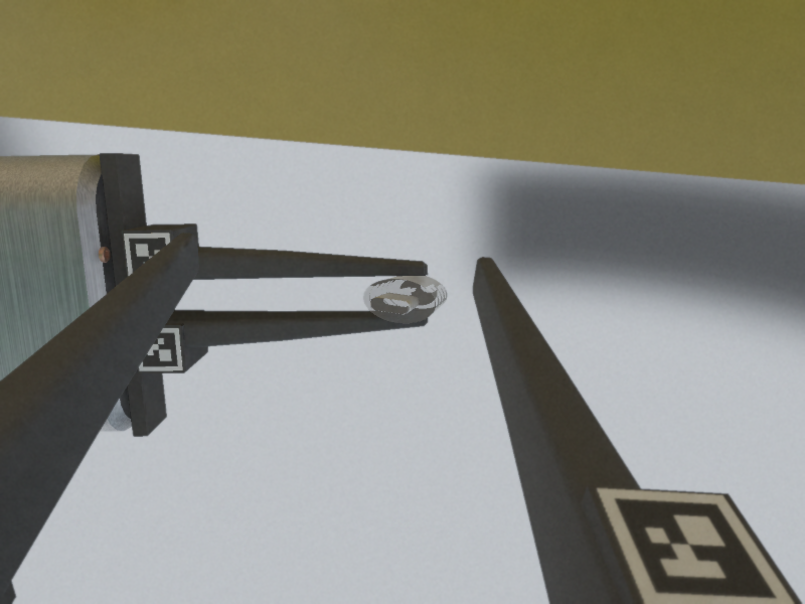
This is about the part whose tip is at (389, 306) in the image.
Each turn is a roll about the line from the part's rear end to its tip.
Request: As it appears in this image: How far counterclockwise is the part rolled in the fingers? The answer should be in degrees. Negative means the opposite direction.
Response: -7
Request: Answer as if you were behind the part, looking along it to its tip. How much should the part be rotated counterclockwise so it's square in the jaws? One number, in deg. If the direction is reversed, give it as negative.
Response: -7
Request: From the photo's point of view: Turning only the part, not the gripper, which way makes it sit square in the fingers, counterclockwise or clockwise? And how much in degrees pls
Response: counterclockwise, 7°
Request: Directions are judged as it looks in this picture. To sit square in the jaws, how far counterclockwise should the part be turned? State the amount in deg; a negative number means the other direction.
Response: 7
